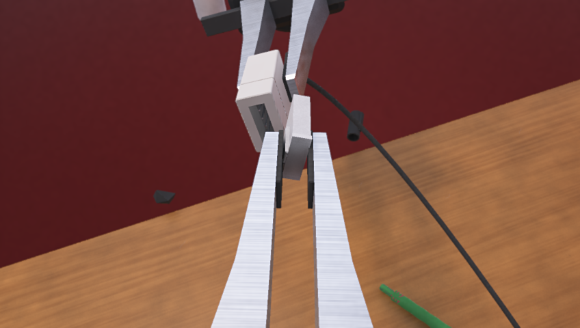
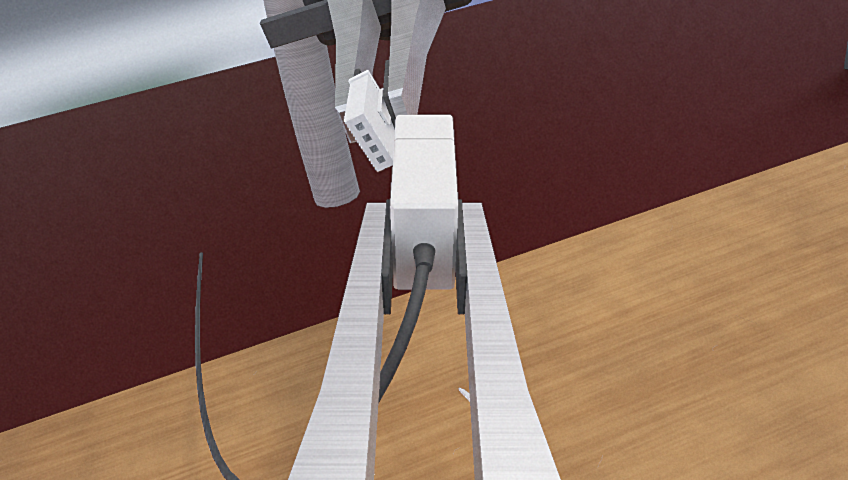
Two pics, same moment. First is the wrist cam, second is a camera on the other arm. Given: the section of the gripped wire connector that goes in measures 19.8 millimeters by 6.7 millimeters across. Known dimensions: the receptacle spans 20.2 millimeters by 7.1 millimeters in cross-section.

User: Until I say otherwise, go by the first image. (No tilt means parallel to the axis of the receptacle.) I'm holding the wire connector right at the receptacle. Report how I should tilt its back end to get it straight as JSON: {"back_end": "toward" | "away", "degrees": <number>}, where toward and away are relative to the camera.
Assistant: {"back_end": "toward", "degrees": 3}
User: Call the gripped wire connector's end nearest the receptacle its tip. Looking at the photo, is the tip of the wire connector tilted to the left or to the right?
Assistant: To the left.
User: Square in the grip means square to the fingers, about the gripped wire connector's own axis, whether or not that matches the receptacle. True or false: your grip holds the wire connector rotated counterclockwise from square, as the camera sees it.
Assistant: False
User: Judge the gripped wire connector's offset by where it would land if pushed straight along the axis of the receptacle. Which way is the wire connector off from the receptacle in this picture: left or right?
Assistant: right
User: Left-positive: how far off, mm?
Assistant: -13.6 mm
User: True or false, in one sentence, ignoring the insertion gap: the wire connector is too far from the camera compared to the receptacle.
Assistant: False, it is not too far from the camera.
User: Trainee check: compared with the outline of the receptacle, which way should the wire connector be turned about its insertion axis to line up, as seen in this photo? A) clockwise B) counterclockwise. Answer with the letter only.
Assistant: B
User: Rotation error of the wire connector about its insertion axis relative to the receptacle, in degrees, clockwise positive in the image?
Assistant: +27
